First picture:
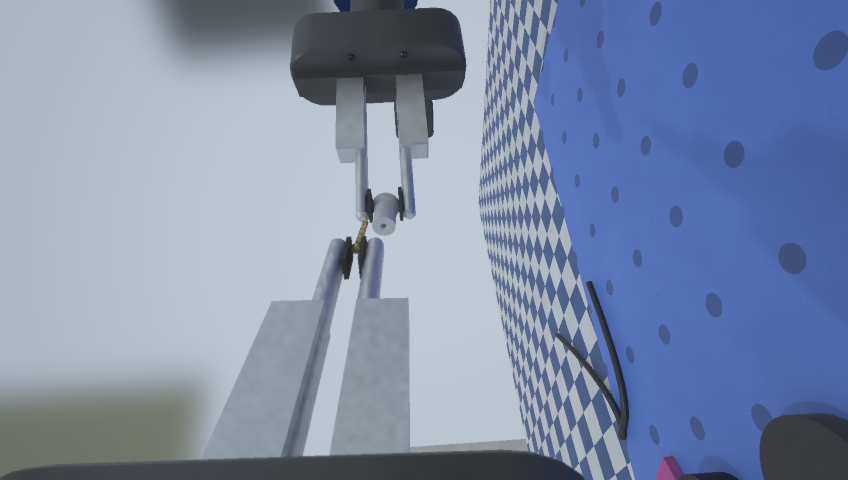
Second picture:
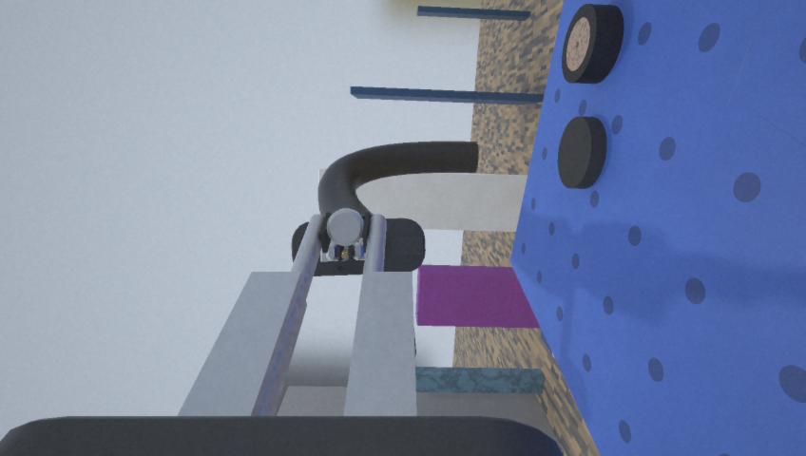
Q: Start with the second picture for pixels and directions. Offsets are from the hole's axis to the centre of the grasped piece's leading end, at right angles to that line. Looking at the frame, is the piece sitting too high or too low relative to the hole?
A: Too low
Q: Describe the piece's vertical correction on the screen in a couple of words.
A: Move it up
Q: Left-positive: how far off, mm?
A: 5.3 mm
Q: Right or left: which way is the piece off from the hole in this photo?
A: It's off to the left.
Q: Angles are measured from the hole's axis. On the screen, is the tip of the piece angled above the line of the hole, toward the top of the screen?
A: Yes
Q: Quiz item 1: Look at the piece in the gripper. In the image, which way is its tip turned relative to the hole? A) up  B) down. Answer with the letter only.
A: A
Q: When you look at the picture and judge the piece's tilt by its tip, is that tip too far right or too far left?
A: The tip is too far right.
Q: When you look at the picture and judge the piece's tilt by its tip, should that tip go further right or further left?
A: The tip should go further left.
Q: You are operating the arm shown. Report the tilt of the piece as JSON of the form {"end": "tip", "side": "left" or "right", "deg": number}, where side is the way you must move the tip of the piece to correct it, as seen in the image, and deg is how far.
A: {"end": "tip", "side": "left", "deg": 3}
